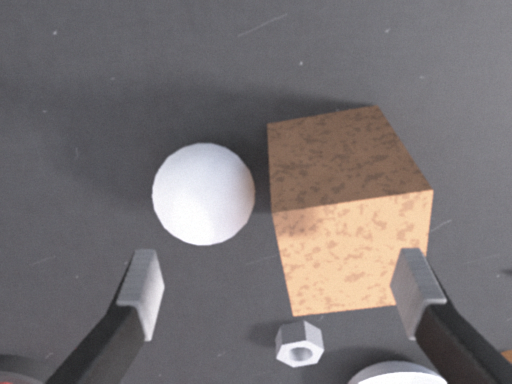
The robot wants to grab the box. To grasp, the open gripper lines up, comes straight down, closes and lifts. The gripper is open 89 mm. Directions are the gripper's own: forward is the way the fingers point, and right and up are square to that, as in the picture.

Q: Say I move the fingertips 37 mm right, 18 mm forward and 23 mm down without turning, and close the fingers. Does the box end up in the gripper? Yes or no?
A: No

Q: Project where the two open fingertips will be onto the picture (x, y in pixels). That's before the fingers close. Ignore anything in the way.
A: (258, 273) and (453, 271)
